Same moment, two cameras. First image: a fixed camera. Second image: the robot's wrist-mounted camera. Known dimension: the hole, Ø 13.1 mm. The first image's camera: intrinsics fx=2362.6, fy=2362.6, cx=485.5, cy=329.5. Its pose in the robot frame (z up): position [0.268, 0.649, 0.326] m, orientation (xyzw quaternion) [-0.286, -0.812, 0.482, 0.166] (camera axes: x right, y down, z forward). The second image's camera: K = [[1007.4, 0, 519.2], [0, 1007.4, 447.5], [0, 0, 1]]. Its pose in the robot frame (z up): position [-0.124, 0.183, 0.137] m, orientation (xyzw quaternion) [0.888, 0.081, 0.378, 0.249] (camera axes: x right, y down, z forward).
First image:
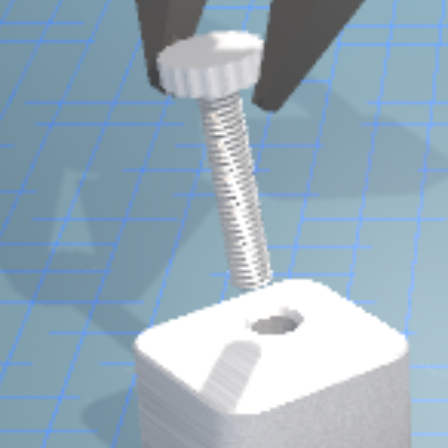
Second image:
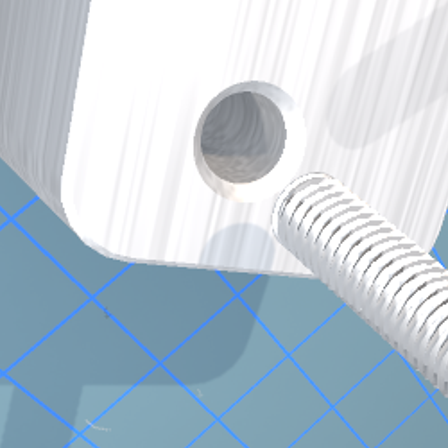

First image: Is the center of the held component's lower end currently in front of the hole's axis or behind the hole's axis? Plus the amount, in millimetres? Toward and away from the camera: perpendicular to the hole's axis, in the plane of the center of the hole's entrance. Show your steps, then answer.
The first image: leading end at [251, 280], hole at [274, 320]
The second image: leading end at [307, 210], hole at [251, 143]
Let g be the gap along the axis, d the offset away from the first image's camera, and s the offset to the right in the first image
s ≈ -5.5 mm
In the first image it looks 11.5 mm out along the axis: 0.88 g + 0.47 d = 11.5
In the second image it looks 3.2 mm across the axis (down is positive): 0.98 d - 0.19 s = 3.2
Solving: g = 11.9 mm, d = 2.2 mm
Answer: Behind, 2.2 mm
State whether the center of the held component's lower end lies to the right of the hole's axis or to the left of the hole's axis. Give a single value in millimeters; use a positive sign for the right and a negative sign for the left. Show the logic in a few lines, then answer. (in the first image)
Leading end at [251, 280], hole at [274, 320]
Gap along the axis ≈ 11.9 mm
Pushed straight in, it lands at [254, 318]
Its miss has a component of 19.7 px to the left
Scale that way ≈ 3.56 px/mm
Offset = 19.7 / 3.56 = 5.5 mm
Answer: -5.5
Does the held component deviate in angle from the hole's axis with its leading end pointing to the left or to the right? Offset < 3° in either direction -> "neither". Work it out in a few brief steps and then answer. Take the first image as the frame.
Leading end at [251, 280]
50 mm back along its center line: [221, 114]
If it were straight, that would be at [241, 116]
The difference has a component of 20.0 px to the left
At about 3.72 px/mm, that's 20.0 / 3.72 = 5.4 mm
Its tail end leans asin(5.4 / 50) = 6° that way, so its leading end points to the right
Answer: Right
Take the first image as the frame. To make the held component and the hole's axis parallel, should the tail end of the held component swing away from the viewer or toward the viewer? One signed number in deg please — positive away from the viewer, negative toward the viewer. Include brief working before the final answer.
Leading end at [251, 280]
50 mm back along its center line: [221, 114]
If it were straight, that would be at [241, 116]
The difference has a component of 3.7 px away from the viewer
At about 1.48 px/mm, that's 3.7 / 1.48 = 2.5 mm
Its tail end leans asin(2.5 / 50) = 3° that way, so its leading end points toward the viewer
Answer: -3
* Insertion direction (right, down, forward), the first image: [0.01, 0.88, 0.48]
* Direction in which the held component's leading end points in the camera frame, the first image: [0.12, 0.89, 0.44]
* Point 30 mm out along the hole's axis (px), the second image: [368, 223]
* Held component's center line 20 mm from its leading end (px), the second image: [391, 284]
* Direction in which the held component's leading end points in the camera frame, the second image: [-0.64, -0.58, 0.50]
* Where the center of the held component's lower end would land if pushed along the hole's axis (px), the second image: [265, 180]
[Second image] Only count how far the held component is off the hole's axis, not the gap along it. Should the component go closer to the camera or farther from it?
Closer
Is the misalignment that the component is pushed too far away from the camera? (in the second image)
Yes
